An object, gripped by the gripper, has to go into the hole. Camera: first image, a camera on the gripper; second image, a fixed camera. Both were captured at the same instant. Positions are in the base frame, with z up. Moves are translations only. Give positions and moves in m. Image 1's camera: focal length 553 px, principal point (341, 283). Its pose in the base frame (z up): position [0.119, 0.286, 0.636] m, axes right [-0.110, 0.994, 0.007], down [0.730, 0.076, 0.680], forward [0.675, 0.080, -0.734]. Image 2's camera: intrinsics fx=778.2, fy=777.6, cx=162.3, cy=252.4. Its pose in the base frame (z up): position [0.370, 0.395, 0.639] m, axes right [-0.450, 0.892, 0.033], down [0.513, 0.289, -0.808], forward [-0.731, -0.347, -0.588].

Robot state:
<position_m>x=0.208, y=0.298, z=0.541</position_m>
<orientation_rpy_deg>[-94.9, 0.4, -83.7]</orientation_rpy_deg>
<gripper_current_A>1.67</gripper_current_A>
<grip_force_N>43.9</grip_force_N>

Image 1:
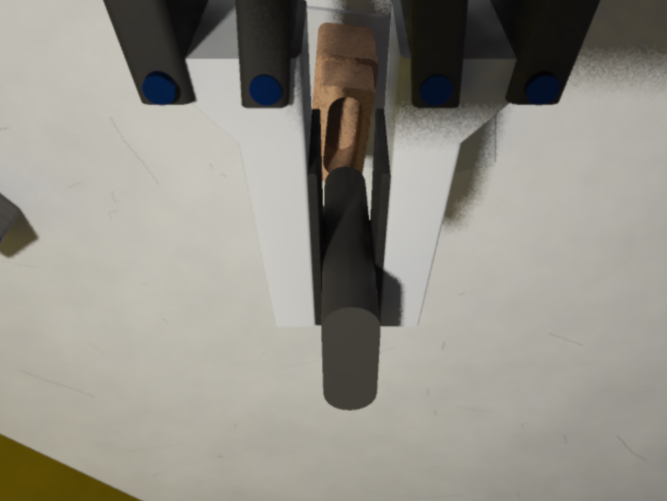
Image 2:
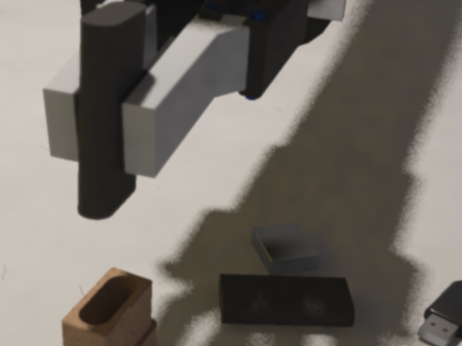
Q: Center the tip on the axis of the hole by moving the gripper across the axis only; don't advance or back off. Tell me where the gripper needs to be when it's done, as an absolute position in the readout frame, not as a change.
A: x=0.207, y=0.298, z=0.541
